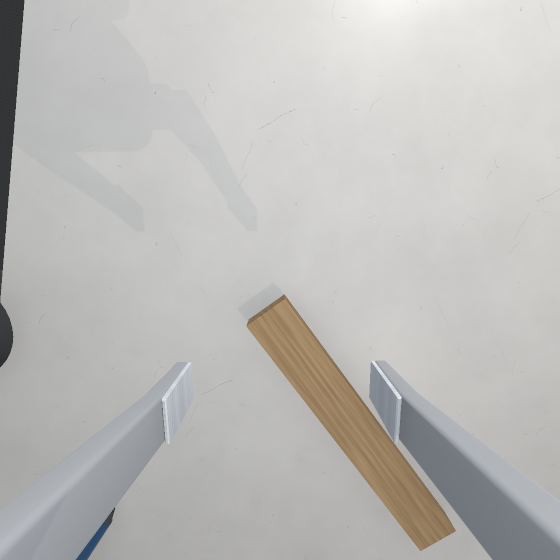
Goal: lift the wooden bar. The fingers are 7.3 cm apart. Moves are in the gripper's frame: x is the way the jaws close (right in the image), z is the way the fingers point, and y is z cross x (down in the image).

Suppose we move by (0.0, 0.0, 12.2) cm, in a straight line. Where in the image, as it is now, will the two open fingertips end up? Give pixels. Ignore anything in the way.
(237, 305) and (323, 305)

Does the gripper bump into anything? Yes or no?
Yes

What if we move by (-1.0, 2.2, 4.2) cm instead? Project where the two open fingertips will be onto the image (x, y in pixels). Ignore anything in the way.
(201, 377) and (328, 376)

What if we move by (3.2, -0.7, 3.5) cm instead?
(272, 333) and (409, 332)

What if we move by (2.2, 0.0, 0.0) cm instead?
(247, 379) and (423, 378)

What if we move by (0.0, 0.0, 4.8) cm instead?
(218, 337) and (343, 336)

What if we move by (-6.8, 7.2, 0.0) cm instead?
(53, 527) and (213, 526)

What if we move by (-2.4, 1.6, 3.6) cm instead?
(172, 373) and (304, 372)

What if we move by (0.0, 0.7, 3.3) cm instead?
(212, 359) and (349, 358)
